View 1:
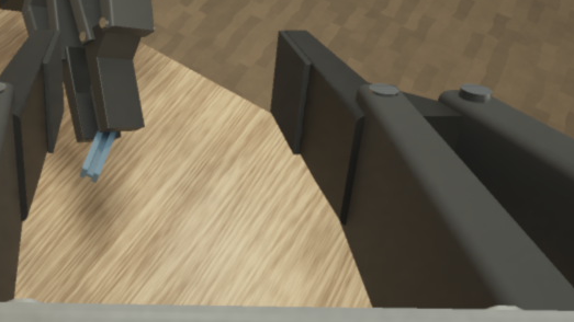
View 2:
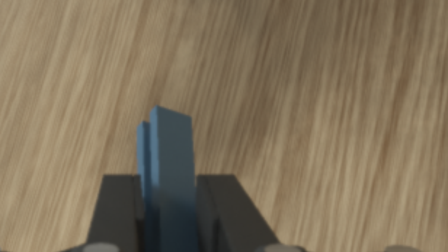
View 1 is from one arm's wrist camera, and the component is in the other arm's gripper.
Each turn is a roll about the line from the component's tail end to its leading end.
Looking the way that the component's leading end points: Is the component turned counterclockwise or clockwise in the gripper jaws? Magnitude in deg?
Clockwise, 27.1°
